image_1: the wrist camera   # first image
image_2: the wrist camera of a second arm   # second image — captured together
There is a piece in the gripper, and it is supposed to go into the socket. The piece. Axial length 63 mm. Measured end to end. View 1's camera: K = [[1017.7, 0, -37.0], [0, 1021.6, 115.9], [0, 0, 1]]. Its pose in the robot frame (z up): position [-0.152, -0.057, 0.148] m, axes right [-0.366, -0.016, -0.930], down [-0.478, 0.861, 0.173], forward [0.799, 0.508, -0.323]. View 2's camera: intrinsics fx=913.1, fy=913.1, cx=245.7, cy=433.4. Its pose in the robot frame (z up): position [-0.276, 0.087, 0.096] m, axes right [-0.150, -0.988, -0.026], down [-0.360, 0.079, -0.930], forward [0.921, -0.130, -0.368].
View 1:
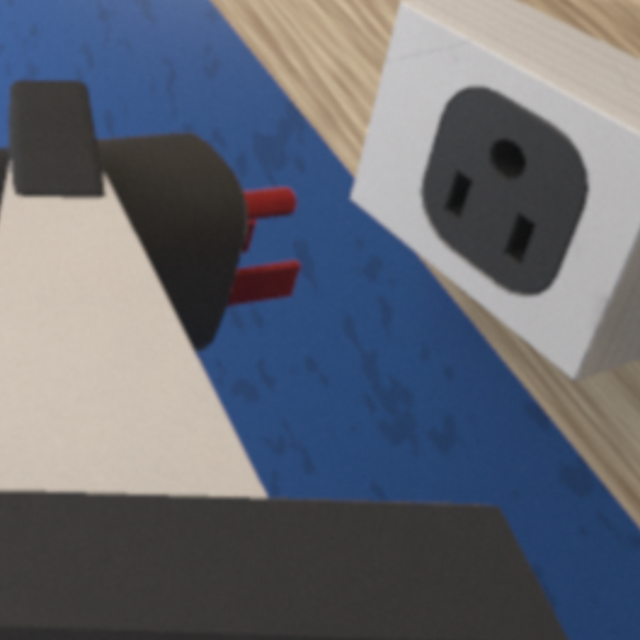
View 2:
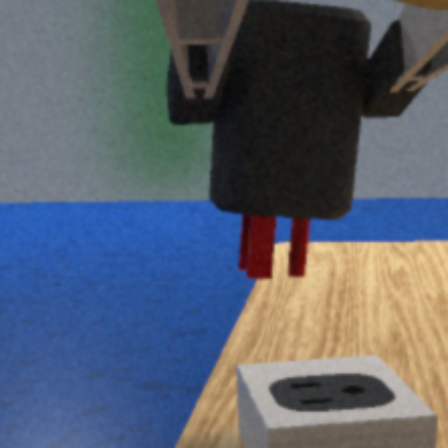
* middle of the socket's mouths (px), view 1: (496, 190)
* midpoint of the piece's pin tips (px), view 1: (280, 230)
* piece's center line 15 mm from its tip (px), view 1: (204, 240)
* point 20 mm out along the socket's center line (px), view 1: (396, 216)
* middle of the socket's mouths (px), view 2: (330, 391)
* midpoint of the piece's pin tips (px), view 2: (273, 275)
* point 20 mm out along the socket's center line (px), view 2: (331, 315)
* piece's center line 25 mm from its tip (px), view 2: (282, 175)
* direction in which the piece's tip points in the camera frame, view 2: [-0.07, 0.94, 0.32]
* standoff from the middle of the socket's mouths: 27.4 mm
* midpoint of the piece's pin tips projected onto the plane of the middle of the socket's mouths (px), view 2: (275, 376)
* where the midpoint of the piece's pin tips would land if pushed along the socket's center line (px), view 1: (409, 198)

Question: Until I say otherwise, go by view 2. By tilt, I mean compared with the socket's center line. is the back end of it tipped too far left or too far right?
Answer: right

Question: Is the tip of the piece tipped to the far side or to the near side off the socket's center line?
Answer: near side

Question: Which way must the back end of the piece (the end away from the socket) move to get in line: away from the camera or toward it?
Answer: Toward it

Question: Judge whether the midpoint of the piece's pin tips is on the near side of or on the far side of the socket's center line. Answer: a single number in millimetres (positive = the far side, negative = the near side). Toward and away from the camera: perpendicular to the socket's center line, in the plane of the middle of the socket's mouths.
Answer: 12.8

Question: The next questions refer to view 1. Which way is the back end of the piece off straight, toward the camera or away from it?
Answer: Toward the camera, by 2.9°.

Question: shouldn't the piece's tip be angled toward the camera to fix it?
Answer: yes
